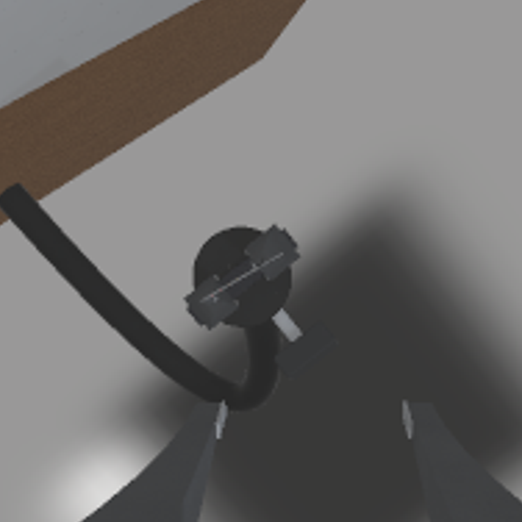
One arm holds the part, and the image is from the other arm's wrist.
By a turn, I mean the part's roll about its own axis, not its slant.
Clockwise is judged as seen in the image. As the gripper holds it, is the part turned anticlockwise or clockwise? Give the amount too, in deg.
Clockwise, 9°

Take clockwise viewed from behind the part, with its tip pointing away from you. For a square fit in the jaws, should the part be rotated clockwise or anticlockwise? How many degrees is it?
Clockwise, 9°

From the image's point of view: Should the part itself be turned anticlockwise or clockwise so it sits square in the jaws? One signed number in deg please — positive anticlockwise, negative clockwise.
+9

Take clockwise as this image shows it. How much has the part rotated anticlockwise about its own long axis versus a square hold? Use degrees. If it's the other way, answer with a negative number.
-9
